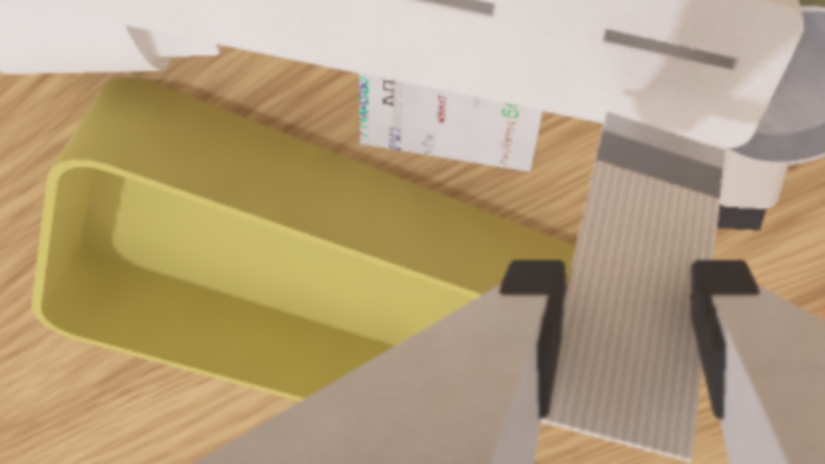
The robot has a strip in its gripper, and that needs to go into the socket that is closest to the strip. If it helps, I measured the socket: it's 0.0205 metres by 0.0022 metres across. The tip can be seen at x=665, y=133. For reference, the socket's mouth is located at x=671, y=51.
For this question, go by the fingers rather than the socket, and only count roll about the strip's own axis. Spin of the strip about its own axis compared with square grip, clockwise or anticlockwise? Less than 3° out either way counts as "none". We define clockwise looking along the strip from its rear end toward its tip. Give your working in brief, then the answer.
Across its tip, its midline runs from x=606, y=113 to x=724, y=152
Square in the fingers, that would run from x=603, y=126 to x=728, y=139
So it's rolled about 17° clockwise
Answer: clockwise
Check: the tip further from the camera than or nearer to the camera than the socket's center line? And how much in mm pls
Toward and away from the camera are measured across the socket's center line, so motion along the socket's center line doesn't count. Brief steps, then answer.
Tip at x=665, y=133, socket at x=671, y=51
Gap along the axis ≈ 6.2 mm
Pushed straight in, it lands at x=664, y=107
Its miss has a component of 55.9 px further from the camera
Scale that way ≈ 5.33 px/mm
Offset = 55.9 / 5.33 = 10.5 mm
Answer: further, 10.5 mm
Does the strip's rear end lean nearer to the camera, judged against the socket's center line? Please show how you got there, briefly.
If it were straight, the strip would be seen about 40° from end-on
It's seen about 45° from end-on
Its rear end leans 45 - 40 = 5° further from the camera, so its tip points nearer to the camera
Answer: no
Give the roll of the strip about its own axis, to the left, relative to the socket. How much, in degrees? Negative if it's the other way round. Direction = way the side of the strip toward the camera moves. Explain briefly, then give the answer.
Across its tip, its midline runs from x=606, y=113 to x=724, y=152
Matched to the socket, that would run from x=605, y=115 to x=725, y=150
So it's rolled about 2° to the right
Answer: -2
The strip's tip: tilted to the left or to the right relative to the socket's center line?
right
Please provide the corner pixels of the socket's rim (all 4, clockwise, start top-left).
x=606, y=29, x=738, y=59, x=733, y=71, x=602, y=42
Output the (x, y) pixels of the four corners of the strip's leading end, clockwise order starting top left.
x=607, y=111, x=725, y=150, x=722, y=154, x=605, y=115
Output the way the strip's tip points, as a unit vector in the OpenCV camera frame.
[0.15, -0.80, 0.58]
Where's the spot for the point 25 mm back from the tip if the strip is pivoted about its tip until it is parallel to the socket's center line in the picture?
x=672, y=253
